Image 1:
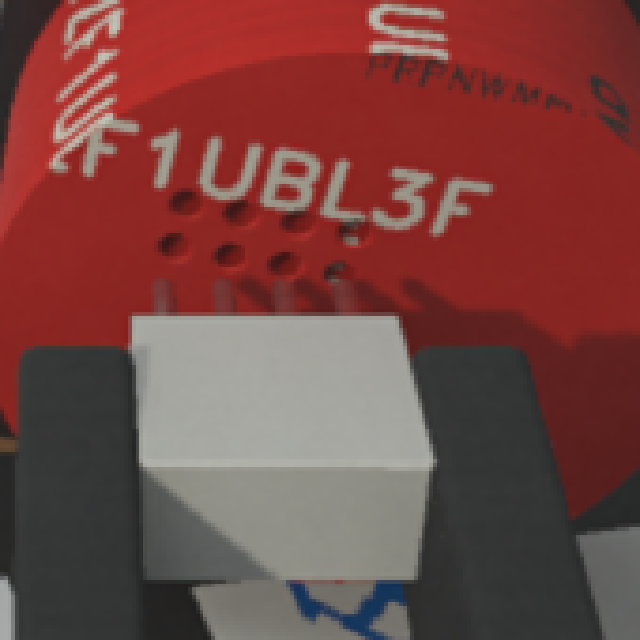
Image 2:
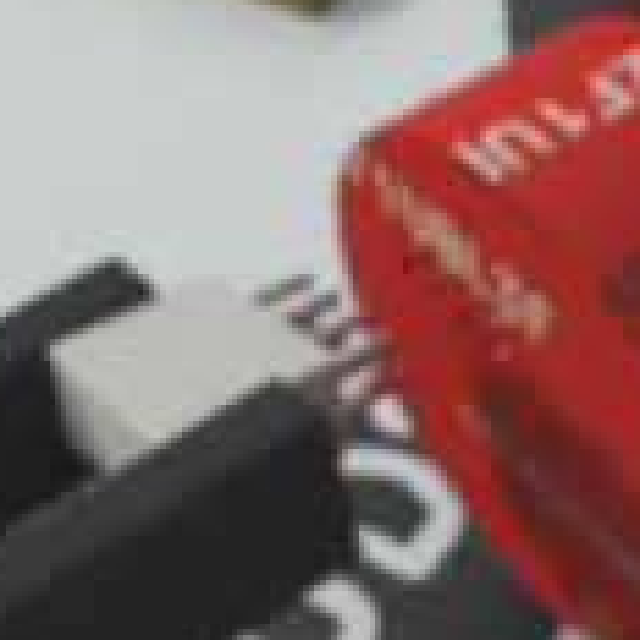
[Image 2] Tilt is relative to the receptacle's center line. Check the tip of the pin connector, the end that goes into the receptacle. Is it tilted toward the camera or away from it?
Away from it
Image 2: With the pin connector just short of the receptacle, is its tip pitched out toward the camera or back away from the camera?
Back away from the camera
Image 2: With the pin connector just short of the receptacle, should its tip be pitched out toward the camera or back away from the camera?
Out toward the camera
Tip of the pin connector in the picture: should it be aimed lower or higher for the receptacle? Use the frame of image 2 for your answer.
higher
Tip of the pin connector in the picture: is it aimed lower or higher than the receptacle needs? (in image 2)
lower
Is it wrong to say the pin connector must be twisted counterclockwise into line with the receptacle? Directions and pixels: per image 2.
Yes
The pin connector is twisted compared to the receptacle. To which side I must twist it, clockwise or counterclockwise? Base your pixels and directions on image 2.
Clockwise
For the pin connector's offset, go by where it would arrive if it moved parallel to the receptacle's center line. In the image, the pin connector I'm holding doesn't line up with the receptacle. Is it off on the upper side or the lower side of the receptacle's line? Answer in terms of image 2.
upper
